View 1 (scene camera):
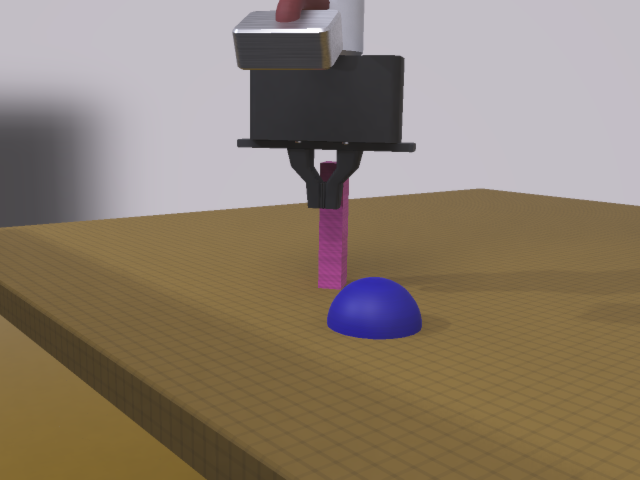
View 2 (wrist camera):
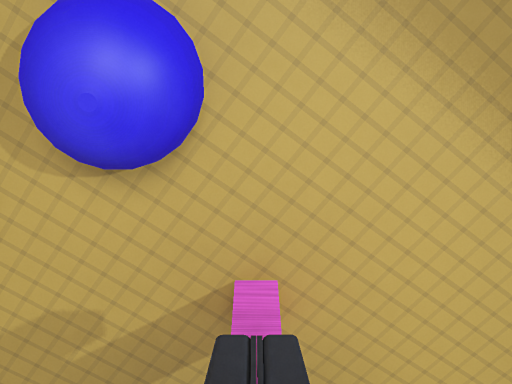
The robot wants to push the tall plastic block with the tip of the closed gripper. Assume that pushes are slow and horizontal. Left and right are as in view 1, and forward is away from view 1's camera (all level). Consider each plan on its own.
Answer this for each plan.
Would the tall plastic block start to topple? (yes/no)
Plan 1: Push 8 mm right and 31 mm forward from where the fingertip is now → yes
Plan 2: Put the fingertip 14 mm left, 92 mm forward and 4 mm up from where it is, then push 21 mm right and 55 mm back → yes
